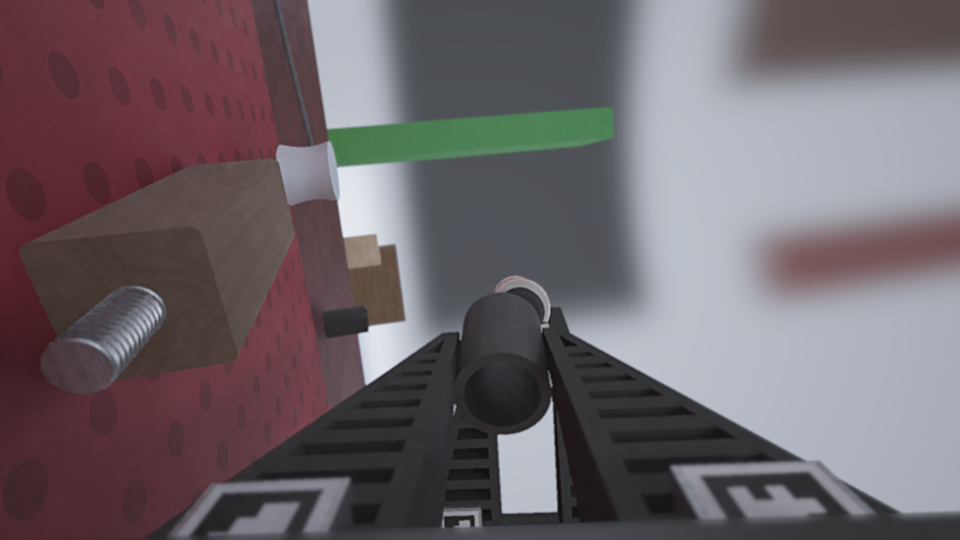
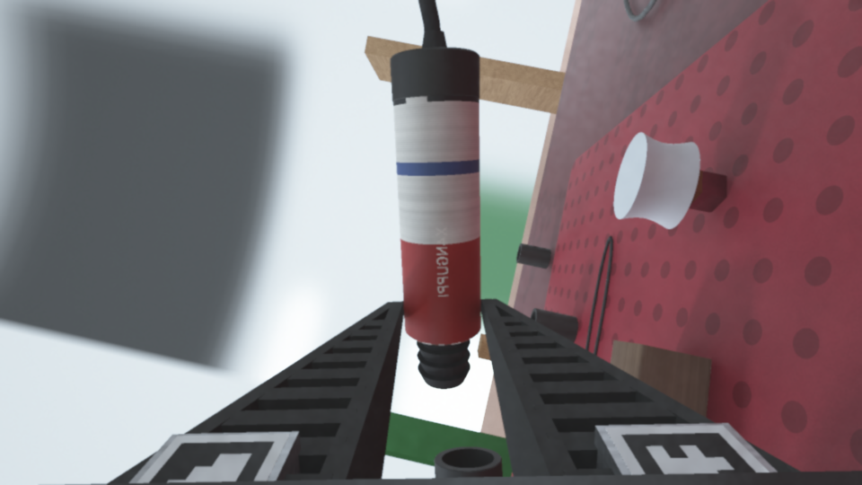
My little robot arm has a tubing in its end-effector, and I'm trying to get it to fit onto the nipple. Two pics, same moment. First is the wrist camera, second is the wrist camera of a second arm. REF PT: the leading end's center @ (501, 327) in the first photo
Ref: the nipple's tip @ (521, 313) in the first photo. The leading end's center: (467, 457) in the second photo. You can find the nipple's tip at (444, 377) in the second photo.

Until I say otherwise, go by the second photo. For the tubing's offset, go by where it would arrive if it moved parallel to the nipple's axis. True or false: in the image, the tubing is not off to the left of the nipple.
True
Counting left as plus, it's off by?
-7.2 mm
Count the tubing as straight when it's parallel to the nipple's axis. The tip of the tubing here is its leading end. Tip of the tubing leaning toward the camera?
No
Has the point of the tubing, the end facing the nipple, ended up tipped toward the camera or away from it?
Away from it
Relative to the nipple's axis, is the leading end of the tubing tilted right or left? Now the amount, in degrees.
left, 1 deg
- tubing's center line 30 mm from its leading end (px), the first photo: (502, 387)
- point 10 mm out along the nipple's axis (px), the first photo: (522, 315)
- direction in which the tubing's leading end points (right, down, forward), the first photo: [0.04, -0.36, 0.93]
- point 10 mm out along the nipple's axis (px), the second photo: (445, 404)
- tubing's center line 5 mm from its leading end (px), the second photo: (468, 473)
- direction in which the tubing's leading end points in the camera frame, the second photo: [-0.04, -0.99, 0.14]
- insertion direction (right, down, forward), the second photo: [-0.03, -0.97, -0.23]
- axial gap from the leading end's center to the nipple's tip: 29.9 mm
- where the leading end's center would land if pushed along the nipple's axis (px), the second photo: (466, 379)
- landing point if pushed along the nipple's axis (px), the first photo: (501, 317)
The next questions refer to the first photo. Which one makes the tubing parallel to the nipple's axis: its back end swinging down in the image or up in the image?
up
